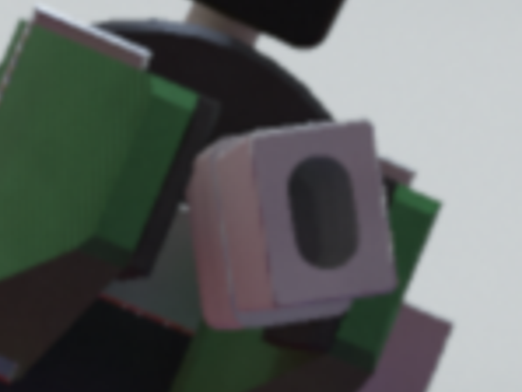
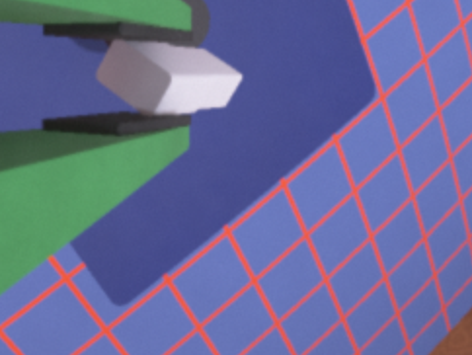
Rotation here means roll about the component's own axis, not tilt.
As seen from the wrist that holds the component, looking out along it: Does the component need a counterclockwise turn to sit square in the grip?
Yes
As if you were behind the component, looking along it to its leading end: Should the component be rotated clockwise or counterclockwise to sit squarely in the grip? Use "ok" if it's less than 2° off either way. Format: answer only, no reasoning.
Counterclockwise
